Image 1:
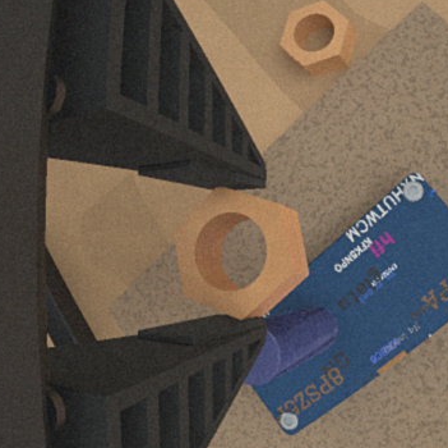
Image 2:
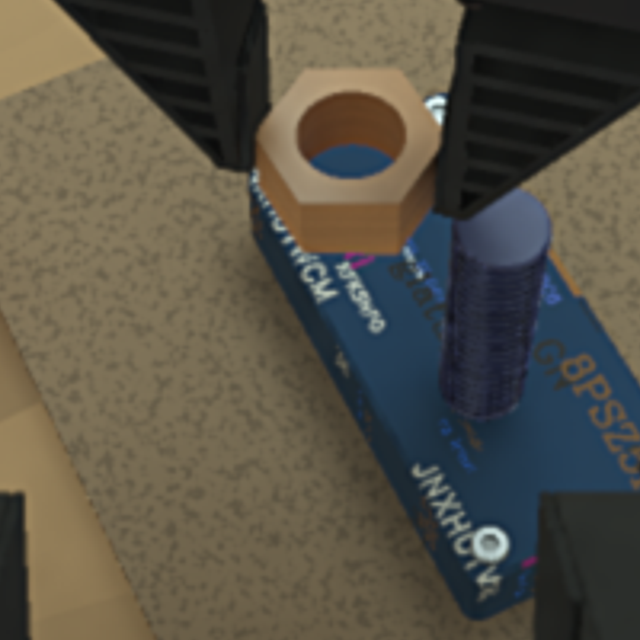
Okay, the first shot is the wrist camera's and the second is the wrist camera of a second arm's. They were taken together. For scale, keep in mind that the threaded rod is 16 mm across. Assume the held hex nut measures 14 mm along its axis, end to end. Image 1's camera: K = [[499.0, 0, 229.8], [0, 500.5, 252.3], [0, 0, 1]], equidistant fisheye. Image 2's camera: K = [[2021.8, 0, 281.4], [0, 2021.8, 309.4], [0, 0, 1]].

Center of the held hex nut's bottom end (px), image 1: (252, 254)
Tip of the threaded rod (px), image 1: (250, 355)
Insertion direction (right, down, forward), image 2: [0.02, 0.48, 0.87]
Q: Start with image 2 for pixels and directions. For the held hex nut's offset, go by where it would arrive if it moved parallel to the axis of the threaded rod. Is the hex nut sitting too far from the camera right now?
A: Yes
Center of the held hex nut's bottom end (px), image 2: (351, 187)
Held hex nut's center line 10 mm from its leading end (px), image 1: (236, 252)
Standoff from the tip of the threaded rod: 1.1 mm
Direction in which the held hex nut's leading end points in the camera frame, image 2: [0.04, 0.54, 0.84]
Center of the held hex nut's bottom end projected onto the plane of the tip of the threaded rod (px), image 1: (254, 254)
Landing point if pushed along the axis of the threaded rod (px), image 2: (351, 191)
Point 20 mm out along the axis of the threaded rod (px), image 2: (512, 155)
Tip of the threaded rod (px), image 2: (502, 225)
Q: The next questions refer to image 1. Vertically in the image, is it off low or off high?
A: High
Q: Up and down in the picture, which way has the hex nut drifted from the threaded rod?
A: Up
